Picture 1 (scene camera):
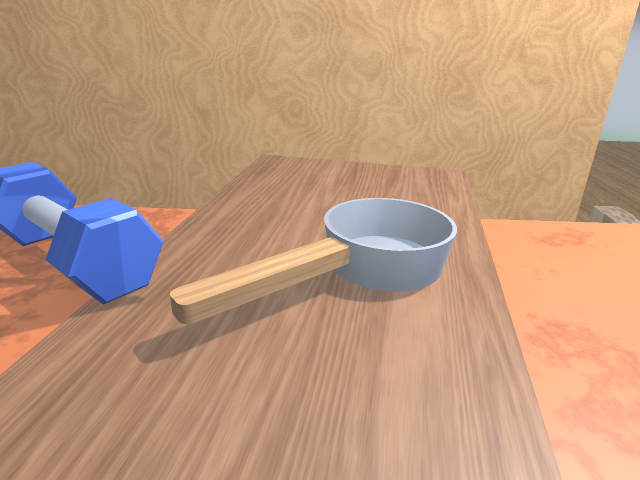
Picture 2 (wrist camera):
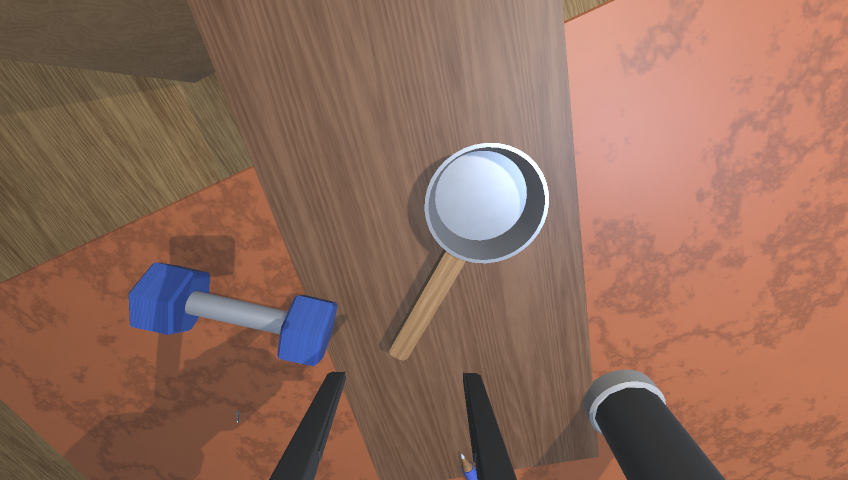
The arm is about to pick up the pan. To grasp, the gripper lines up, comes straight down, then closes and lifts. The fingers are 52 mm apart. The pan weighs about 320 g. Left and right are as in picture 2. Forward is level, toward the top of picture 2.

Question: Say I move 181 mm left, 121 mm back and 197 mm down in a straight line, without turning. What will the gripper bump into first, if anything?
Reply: The dumbbell
